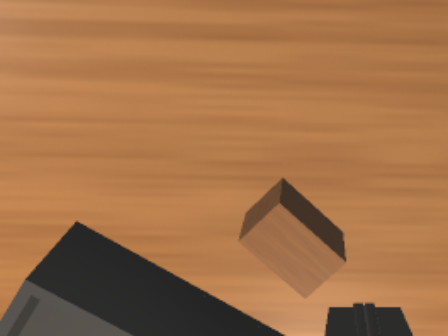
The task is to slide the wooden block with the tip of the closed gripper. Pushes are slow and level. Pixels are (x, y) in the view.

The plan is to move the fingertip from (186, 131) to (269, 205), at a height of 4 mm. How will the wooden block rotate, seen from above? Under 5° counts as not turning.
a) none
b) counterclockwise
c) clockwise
a
